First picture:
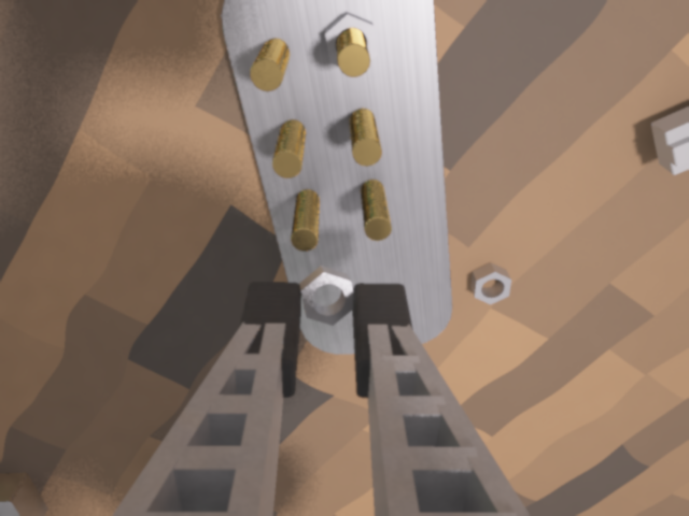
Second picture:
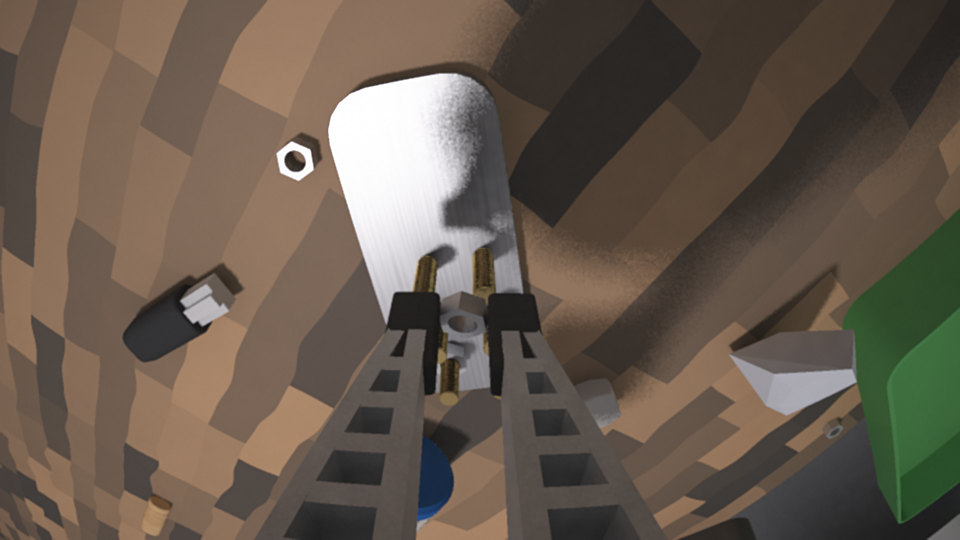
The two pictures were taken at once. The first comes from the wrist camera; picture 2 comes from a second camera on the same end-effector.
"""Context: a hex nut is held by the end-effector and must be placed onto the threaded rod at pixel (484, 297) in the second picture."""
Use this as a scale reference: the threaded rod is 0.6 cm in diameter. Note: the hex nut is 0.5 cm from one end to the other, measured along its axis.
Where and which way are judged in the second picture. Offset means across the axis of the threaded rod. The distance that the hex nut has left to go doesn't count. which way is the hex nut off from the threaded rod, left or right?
left
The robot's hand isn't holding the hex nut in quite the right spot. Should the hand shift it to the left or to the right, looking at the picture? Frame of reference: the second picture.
It should shift it to the right.
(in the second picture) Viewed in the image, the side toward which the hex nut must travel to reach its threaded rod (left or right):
Right
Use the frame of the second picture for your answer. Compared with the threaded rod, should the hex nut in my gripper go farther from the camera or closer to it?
It should go farther from the camera.
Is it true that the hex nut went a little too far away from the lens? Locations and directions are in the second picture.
No
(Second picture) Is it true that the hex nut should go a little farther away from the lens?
Yes
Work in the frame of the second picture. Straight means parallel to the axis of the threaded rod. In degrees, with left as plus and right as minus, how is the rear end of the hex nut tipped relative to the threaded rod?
+8.1°
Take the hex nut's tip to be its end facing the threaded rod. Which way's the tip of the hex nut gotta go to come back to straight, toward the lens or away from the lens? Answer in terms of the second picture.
Away
